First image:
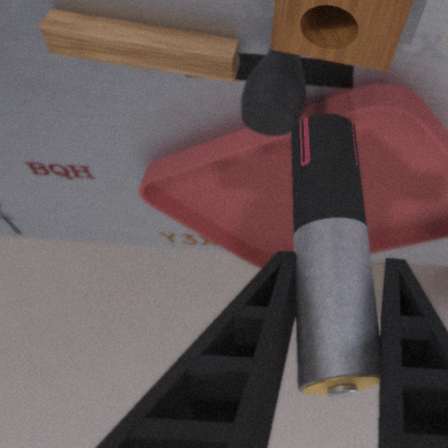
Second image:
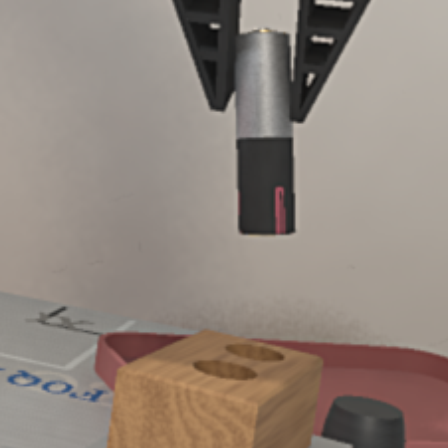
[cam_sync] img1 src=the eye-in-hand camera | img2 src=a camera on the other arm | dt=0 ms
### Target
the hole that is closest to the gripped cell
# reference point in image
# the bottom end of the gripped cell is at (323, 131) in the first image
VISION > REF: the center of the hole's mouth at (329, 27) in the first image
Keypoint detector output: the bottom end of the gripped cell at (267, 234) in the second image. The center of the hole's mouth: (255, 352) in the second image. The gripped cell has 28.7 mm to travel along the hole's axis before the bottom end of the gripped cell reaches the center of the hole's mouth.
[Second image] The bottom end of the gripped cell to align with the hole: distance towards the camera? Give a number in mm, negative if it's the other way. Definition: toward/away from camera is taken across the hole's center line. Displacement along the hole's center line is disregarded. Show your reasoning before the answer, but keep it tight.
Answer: The second image: leading end at (267, 234), hole at (255, 352)
The first image: leading end at (323, 131), hole at (329, 27)
Let g be the gap along the axis, d the offset away from the second image's camera, and s the offset to the right in the second image
s ≈ -1.2 mm
In the second image it looks 29.1 mm out along the axis: 0.97 g + 0.23 d = 29.1
In the first image it looks 22.8 mm out along the axis: 0.68 g + 0.71 d + 0.18 s = 22.8
Solving: g = 28.9 mm, d = 4.8 mm
Final answer: 4.8

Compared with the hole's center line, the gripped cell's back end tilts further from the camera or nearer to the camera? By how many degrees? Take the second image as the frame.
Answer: further, 4°

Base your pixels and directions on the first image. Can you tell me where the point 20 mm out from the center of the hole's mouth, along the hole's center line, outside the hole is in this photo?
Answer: (319, 86)

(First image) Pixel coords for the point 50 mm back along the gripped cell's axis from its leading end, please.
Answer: (342, 386)

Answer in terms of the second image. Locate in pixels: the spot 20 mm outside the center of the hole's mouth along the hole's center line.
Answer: (266, 272)

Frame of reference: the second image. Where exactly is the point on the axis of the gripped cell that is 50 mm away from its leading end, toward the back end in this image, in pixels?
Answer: (262, 34)

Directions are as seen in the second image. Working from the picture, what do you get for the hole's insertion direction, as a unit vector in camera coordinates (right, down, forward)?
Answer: [-0.14, 0.99, 0.05]

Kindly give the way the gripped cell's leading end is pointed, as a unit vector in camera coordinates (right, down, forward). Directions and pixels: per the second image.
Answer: [0.02, 1.00, -0.04]

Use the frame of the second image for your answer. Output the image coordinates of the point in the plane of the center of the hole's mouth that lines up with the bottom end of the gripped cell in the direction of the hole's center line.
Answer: (250, 346)

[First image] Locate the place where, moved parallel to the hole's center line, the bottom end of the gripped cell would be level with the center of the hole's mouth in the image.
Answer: (336, 42)
